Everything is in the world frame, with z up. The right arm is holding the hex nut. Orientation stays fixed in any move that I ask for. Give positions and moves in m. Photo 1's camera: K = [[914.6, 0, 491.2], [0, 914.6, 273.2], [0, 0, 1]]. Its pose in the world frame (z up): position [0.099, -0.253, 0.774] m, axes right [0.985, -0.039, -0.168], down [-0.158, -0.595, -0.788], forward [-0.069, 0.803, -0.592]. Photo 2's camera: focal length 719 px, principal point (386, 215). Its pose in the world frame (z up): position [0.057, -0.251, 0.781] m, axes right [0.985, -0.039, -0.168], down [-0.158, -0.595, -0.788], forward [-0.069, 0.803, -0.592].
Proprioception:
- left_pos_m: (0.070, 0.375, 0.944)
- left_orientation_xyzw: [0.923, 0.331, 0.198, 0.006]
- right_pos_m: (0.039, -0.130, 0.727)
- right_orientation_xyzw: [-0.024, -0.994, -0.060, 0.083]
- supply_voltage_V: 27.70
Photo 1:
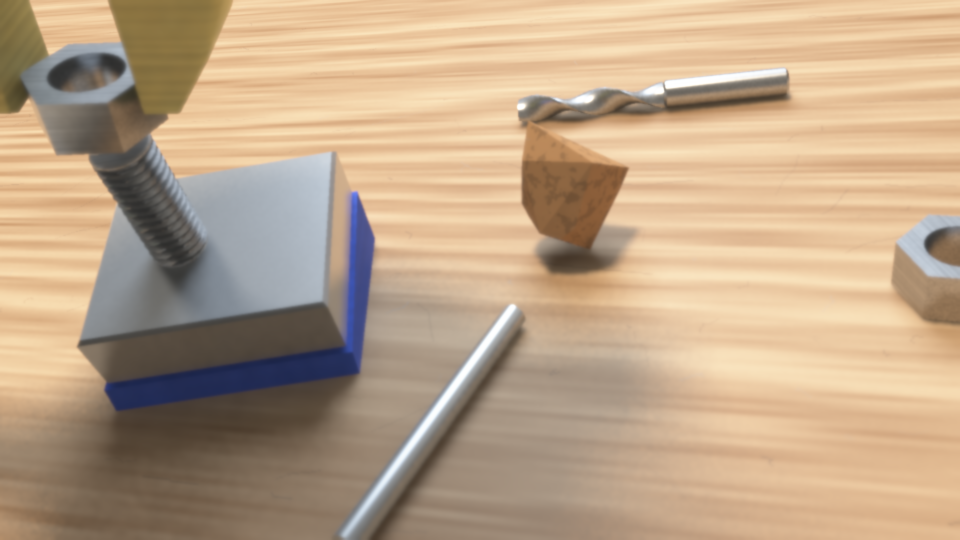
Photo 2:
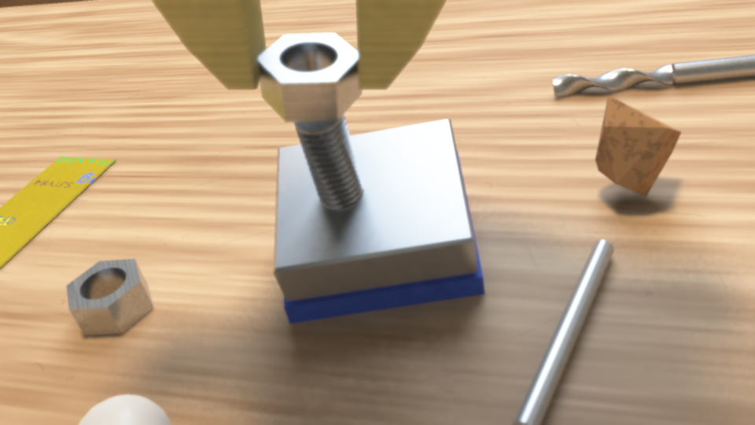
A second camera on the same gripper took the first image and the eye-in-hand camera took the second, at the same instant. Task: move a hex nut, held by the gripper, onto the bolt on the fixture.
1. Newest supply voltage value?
27.70 V
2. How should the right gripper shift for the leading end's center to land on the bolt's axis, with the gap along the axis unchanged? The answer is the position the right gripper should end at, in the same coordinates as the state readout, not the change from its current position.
(0.039, -0.130, 0.727)
